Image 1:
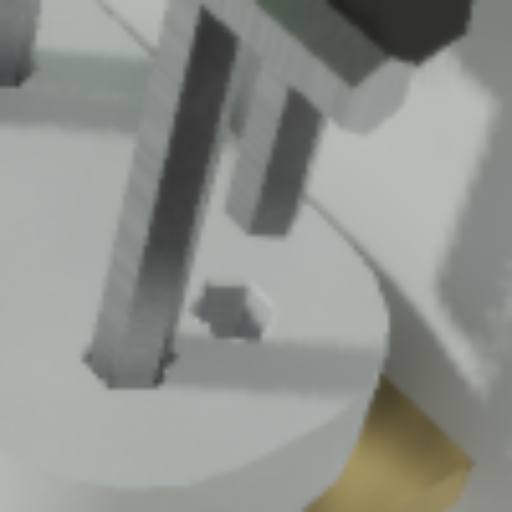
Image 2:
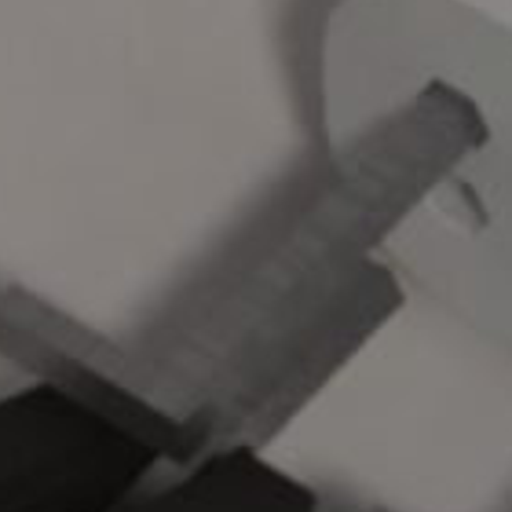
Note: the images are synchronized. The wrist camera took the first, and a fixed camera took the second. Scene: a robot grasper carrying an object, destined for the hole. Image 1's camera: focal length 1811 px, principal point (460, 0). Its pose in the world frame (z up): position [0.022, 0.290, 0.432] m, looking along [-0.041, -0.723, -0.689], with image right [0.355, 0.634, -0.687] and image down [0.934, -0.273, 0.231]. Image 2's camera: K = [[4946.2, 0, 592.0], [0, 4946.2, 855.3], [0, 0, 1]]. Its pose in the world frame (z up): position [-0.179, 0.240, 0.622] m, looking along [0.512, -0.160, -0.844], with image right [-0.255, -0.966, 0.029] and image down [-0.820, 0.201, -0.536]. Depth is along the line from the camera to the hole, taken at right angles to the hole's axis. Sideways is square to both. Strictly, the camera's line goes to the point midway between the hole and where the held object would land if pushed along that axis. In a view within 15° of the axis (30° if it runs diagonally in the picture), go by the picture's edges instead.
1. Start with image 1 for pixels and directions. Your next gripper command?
It's lined up and straight, so push it straight in.
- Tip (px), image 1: (260, 216)
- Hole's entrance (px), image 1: (234, 309)
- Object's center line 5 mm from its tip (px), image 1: (277, 157)
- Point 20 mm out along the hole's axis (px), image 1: (299, 76)
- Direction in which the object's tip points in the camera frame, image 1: [-0.27, 0.81, 0.53]
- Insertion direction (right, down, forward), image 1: [-0.26, 0.80, 0.53]
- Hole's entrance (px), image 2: (452, 201)
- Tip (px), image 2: (377, 278)
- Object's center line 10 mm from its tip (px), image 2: (286, 373)
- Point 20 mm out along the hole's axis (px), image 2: (271, 388)
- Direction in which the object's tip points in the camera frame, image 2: [0.58, -0.68, 0.45]
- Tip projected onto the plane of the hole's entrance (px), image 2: (452, 201)
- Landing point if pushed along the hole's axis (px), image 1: (235, 309)
